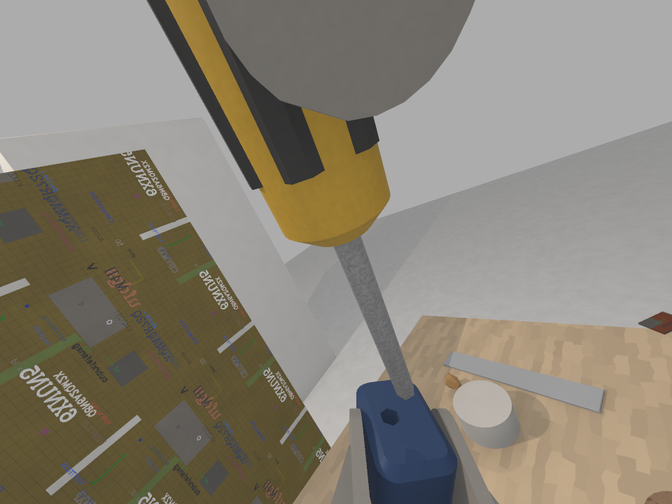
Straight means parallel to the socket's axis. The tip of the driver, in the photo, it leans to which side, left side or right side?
right

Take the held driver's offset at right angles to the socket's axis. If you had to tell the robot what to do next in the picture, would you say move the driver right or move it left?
I'd say move it left.

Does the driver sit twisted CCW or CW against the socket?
It sits twisted 22° CW.

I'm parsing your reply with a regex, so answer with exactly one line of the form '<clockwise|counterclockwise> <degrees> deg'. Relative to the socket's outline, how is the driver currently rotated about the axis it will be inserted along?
clockwise 22 deg

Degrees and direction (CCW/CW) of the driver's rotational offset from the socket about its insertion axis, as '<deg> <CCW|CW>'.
22 CW

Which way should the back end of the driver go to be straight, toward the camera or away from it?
Away from the camera, by 22°.

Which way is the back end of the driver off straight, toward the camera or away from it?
Toward the camera, by 22°.

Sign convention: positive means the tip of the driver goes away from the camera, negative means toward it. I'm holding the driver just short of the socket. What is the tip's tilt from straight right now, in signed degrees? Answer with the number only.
22
